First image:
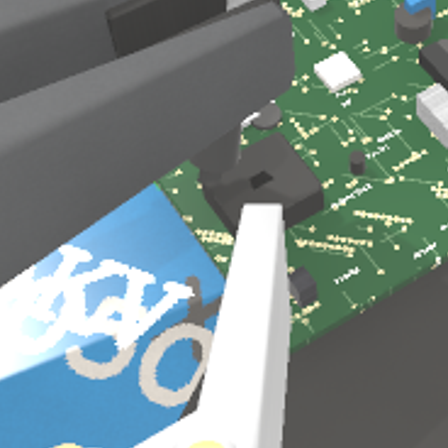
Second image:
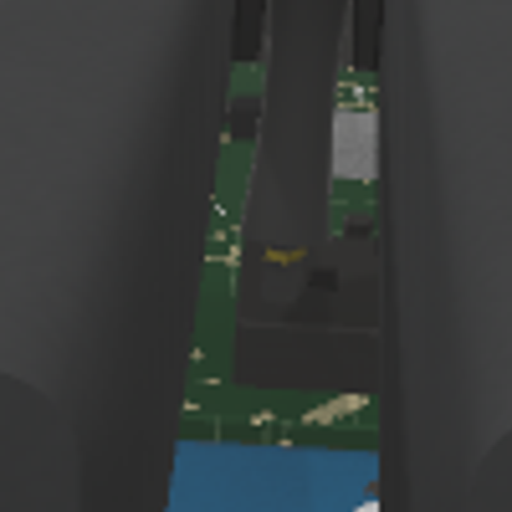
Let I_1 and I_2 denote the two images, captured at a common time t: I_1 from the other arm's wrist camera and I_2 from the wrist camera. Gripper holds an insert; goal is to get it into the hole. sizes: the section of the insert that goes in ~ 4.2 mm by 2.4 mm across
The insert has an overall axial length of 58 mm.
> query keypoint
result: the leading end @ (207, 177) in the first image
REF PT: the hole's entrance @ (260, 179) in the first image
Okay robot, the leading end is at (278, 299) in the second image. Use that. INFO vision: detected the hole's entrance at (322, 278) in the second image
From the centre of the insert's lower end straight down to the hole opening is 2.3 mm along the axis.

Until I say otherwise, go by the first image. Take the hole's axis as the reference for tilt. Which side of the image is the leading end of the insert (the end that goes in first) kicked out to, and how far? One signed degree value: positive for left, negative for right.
18°
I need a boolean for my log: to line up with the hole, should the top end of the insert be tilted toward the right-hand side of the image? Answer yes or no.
no
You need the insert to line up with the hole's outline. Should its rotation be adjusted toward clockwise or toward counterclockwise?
It should be adjusted toward counterclockwise.
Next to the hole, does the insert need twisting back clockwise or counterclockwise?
counterclockwise
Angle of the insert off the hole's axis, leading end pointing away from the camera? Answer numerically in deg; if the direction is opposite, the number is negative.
-5
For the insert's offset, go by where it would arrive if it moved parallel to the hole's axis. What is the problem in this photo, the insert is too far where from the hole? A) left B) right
A
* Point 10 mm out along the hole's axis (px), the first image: (254, 146)
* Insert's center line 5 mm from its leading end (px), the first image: (211, 158)
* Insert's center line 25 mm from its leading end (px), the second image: (306, 31)
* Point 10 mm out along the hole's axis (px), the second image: (329, 186)
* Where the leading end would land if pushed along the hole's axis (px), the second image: (276, 320)
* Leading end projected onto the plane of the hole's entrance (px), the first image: (209, 185)
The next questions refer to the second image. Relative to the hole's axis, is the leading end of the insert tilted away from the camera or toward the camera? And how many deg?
Toward, 18 degrees
